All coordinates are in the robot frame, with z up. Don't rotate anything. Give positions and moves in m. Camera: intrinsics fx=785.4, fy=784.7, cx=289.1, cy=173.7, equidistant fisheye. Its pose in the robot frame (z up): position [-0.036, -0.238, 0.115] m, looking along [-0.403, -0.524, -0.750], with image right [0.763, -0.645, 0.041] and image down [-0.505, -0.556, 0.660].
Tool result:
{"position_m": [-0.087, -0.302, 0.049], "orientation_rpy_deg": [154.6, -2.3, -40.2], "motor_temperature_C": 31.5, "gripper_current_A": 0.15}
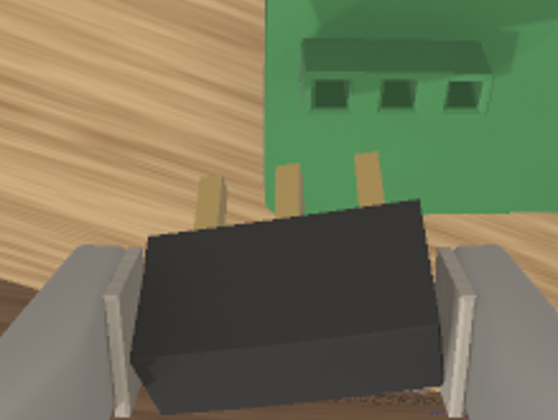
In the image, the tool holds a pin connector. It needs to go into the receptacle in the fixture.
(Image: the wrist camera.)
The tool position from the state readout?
[-0.087, -0.302, 0.049]
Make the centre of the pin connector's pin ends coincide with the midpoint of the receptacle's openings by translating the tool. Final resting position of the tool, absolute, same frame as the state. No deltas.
[-0.072, -0.316, 0.028]
